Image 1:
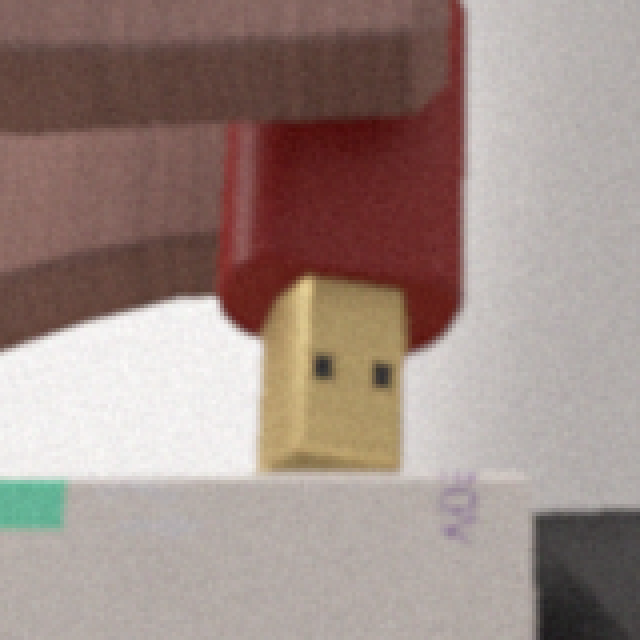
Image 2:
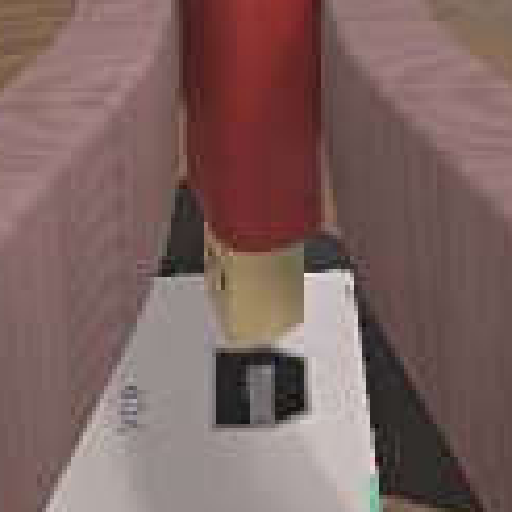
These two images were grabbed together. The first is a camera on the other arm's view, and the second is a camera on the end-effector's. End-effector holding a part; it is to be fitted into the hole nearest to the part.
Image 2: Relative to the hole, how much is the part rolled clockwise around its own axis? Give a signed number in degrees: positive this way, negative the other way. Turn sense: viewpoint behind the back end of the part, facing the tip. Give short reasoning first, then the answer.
Across its tip, its midline runs from [219, 322] to [293, 302]
Matched to the hole, that would run from [217, 313] to [296, 311]
So it's rolled about 18° anticlockwise
Final answer: -18

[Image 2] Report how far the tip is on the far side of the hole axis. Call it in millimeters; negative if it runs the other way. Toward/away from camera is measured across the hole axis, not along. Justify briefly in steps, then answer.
Image 2: tip at [256, 312], hole at [260, 386]
Image 1: tip at [332, 484], hole at [255, 544]
Let g be the gap along the axis, d the offset away from image 2's camera, and s the offset to the right in image 2
s ≈ -0.2 mm
In image 2 it looks 6.0 mm out along the axis: 0.73 g + 0.69 d = 6.0
In image 1 it looks 4.3 mm across the axis (right is positive): 1.0 d - 0.1 s = 4.3
Solving: g = 4.2 mm, d = 4.3 mm
Final answer: 4.3
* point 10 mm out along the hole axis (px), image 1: [262, 398]
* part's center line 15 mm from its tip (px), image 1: [340, 272]
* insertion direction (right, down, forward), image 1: [-0.12, 0.90, -0.41]
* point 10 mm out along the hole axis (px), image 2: [257, 292]
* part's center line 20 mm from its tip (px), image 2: [251, 122]
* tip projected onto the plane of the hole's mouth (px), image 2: [257, 349]
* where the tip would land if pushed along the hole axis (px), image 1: [330, 546]
